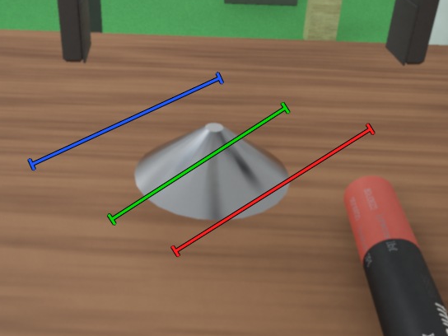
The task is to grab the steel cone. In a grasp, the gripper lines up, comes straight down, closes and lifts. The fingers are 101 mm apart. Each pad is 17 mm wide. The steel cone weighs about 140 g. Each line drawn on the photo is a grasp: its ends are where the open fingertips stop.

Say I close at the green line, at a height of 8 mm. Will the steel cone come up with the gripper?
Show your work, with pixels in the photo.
Open fingertips: [111, 219] and [285, 107]
Way in: clear.
The fingers overlap it by 11 mm from their tips.
They meet a corner or a slope.
That's too steep for friction to hold.
Answer: No.
